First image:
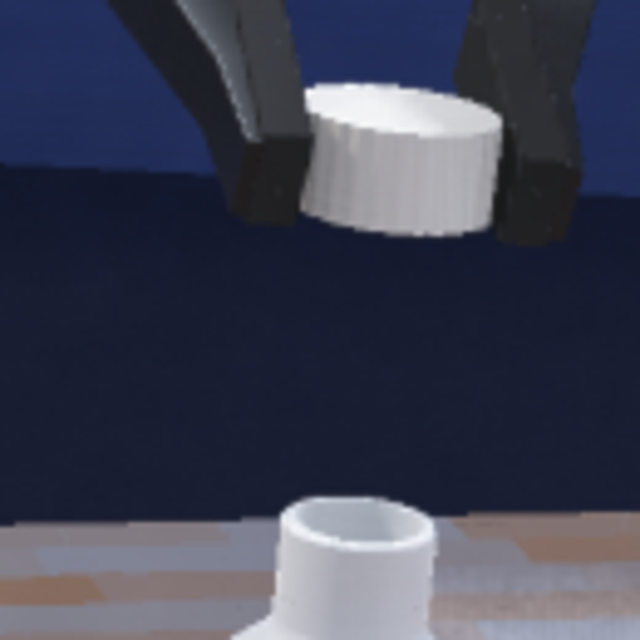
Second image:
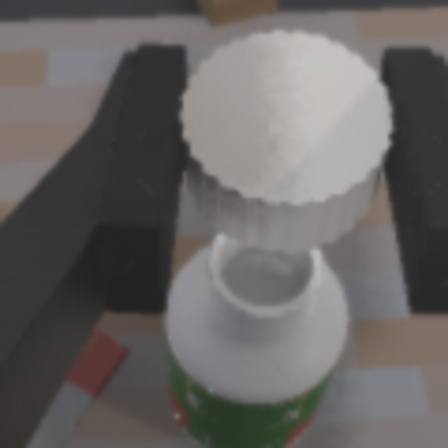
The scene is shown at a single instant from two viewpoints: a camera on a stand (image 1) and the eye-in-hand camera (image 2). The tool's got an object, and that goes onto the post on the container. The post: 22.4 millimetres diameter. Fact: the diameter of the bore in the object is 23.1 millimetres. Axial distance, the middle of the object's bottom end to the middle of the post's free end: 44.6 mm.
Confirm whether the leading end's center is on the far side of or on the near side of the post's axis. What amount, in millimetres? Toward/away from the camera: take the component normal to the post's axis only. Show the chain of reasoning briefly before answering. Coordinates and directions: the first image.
The first image: leading end at (387, 207), post at (359, 521)
The second image: leading end at (281, 165), post at (265, 263)
Let g be the gap along the axis, d the offset away from the first image's camera, and s the offset to the right in the first image
s ≈ -0.7 mm
In the first image it looks 44.0 mm out along the axis: 0.94 g + 0.33 d = 44.0
In the second image it looks 14.7 mm out along the axis: 0.45 g - 0.89 d + 0.09 s = 14.7
Solving: g = 44.7 mm, d = 6.0 mm
=> far side, 6.0 mm
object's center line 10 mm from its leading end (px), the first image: (396, 137)
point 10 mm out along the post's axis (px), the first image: (366, 455)
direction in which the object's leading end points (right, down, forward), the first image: [-0.10, 0.90, 0.41]
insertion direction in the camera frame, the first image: [-0.07, 0.90, 0.43]
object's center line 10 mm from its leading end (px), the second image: (285, 127)
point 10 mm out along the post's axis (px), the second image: (269, 239)
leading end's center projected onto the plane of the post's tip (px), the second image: (261, 291)
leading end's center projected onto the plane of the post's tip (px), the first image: (356, 507)
